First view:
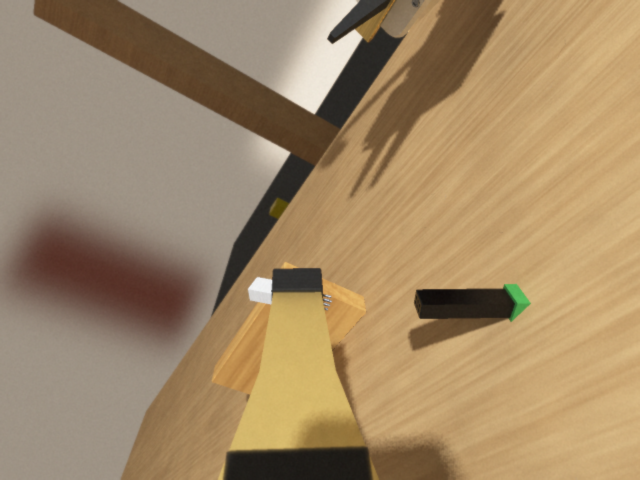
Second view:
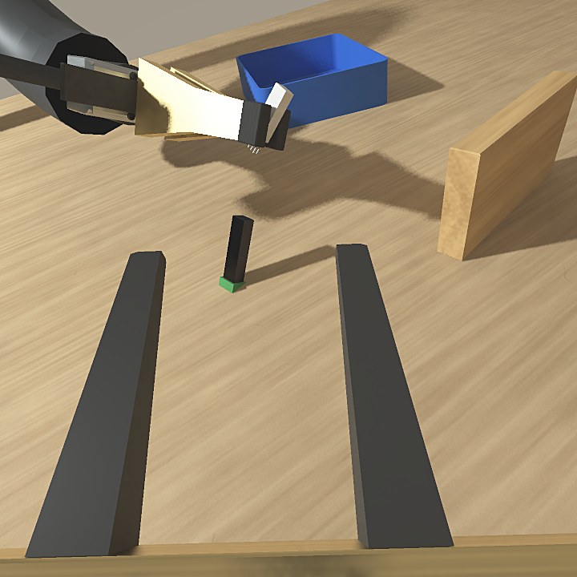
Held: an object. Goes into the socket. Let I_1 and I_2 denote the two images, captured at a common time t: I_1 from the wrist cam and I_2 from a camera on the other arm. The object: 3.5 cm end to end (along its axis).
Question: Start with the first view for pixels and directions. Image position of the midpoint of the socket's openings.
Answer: (417, 304)

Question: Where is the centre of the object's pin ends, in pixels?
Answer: (329, 303)

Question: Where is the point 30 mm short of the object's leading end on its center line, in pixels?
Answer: (263, 290)

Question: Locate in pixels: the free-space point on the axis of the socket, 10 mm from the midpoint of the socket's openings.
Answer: (393, 304)

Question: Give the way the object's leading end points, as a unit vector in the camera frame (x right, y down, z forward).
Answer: [0.94, 0.13, -0.30]

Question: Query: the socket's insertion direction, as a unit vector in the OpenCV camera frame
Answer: [1.00, 0.00, 0.05]

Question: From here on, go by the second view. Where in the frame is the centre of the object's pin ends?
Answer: (252, 150)

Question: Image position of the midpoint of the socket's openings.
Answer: (243, 217)

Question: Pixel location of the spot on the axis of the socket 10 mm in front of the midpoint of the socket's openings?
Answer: (246, 200)

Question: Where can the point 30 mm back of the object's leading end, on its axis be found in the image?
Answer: (280, 97)

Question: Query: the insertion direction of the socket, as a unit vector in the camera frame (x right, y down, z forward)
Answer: [-0.20, 0.91, 0.36]

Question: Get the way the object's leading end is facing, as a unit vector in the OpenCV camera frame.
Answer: [-0.50, 0.71, 0.50]

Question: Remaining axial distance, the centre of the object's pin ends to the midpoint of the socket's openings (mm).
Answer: 36.8 mm

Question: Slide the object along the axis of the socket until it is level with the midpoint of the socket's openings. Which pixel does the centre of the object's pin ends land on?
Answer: (241, 217)

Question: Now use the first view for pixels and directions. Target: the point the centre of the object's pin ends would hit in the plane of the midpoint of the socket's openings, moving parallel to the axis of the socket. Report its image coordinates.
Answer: (418, 301)

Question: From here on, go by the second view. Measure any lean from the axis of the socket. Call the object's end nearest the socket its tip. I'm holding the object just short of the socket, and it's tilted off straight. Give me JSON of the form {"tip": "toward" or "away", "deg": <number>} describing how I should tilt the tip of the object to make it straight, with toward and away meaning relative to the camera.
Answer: {"tip": "toward", "deg": 14}

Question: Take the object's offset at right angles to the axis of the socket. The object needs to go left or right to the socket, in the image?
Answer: Right

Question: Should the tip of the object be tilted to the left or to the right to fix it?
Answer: The tip should be tilted to the right.

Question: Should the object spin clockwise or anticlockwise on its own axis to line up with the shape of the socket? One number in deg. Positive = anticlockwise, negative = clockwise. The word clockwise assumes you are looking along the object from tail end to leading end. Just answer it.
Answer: +1

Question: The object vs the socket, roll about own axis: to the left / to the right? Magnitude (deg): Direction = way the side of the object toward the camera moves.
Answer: Left, 1 deg
